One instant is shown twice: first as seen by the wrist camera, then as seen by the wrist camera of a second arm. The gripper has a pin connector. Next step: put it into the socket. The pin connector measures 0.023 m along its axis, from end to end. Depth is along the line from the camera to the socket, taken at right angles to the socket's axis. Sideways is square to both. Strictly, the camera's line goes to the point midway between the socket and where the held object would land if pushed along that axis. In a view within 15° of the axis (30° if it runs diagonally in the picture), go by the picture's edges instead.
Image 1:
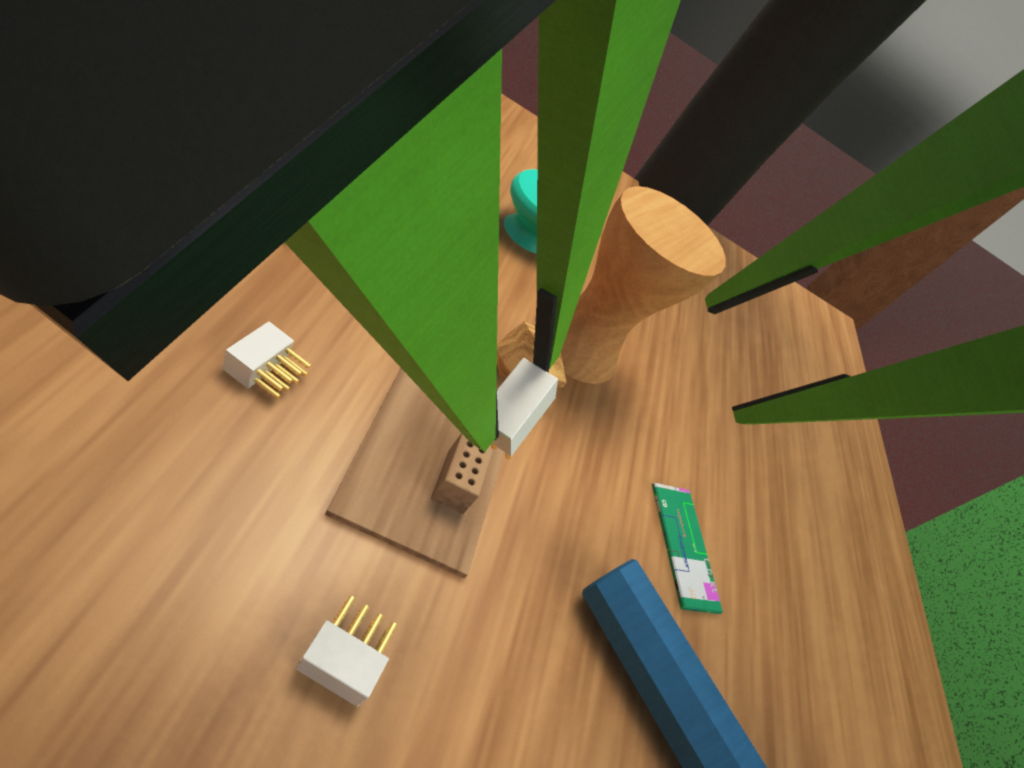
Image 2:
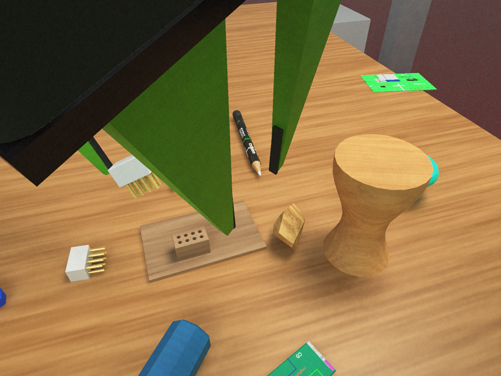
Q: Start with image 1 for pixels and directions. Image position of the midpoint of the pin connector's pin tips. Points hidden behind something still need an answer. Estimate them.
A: (516, 431)
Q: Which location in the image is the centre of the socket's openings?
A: (470, 462)
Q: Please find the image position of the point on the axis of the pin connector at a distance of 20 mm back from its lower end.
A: (517, 401)
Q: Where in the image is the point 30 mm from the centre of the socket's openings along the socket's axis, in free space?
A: (506, 417)
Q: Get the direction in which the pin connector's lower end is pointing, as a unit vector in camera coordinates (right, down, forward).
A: [0.00, 0.46, 0.89]
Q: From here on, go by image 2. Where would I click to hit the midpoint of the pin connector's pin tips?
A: (148, 191)
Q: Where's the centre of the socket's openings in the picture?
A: (190, 236)
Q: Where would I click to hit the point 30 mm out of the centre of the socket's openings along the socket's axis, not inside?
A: (184, 205)
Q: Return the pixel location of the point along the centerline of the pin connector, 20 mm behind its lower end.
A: (129, 163)
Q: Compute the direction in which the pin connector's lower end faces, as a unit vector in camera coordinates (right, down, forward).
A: [0.43, 0.81, 0.39]
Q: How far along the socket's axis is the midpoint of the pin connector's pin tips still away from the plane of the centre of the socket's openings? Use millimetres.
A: 47.8 mm
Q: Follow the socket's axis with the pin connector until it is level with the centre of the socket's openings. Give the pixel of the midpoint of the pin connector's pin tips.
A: (161, 243)
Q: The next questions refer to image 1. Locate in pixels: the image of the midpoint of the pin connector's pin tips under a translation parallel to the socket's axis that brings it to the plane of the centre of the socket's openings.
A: (454, 505)
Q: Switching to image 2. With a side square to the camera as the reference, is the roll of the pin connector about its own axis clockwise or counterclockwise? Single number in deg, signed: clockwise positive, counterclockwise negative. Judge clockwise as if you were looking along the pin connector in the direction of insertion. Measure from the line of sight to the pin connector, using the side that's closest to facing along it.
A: +29
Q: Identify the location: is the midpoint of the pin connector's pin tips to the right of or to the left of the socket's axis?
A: Left
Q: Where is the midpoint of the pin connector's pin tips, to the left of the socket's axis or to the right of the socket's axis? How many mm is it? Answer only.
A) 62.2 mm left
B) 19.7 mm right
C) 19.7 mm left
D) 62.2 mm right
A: C
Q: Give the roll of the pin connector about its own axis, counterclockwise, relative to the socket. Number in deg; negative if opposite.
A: -19
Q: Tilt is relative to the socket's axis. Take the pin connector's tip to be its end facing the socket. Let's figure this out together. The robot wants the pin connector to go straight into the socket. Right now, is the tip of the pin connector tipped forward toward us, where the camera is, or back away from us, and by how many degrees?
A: Forward toward us, 22 degrees.
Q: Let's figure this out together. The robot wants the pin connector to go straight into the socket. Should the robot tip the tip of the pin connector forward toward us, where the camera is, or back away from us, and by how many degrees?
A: Back away from us, 22 degrees.
